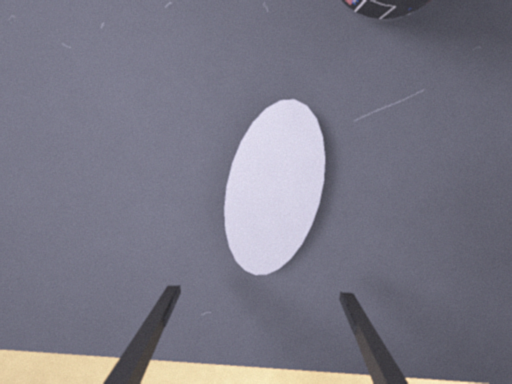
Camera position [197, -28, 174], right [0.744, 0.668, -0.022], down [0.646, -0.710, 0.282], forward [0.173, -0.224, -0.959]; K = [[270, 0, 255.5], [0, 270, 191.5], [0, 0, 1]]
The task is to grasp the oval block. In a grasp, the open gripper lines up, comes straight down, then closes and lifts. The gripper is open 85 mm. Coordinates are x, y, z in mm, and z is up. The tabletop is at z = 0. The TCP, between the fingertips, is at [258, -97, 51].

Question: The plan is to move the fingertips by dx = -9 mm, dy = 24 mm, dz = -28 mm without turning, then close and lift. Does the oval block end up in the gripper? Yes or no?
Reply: No
